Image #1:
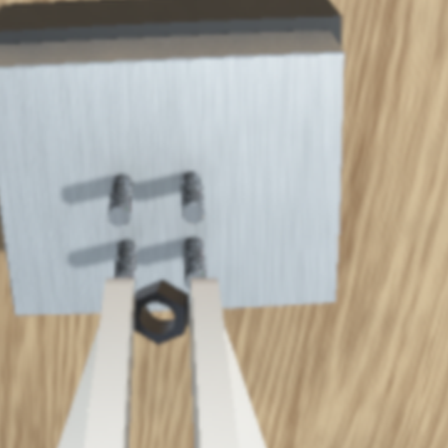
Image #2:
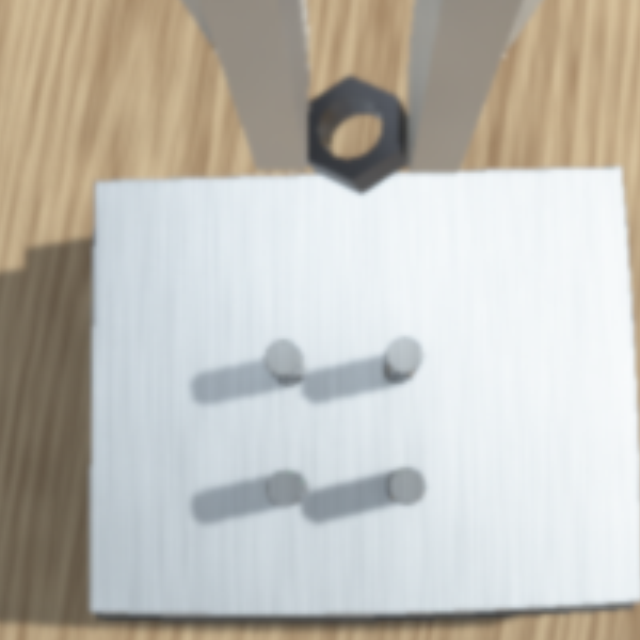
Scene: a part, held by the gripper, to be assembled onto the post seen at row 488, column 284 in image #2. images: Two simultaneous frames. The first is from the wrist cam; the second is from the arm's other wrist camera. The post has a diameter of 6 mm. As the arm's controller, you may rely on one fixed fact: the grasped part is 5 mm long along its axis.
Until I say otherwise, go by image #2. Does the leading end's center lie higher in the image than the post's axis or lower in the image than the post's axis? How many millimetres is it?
35 mm higher

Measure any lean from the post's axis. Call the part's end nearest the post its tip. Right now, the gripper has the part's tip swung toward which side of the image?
Right
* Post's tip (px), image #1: (124, 285)
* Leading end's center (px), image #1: (163, 304)
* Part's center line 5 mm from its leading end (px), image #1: (157, 318)
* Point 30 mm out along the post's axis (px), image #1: (119, 350)
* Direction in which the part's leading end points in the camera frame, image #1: [0.23, -0.30, 0.93]
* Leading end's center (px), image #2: (361, 144)
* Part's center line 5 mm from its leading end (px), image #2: (350, 127)
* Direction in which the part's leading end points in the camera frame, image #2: [0.31, 0.28, 0.91]
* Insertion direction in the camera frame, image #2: [0.08, 0.24, 0.97]
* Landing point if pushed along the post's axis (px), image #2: (358, 263)
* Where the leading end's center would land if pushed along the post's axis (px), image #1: (163, 162)

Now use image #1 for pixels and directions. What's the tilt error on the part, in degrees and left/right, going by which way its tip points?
13.5° right

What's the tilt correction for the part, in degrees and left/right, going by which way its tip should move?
13.5° left

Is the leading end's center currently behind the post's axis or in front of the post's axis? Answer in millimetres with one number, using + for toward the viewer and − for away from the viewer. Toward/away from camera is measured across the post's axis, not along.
+36

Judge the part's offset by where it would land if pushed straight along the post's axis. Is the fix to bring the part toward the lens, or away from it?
Away from the lens, 36 mm.
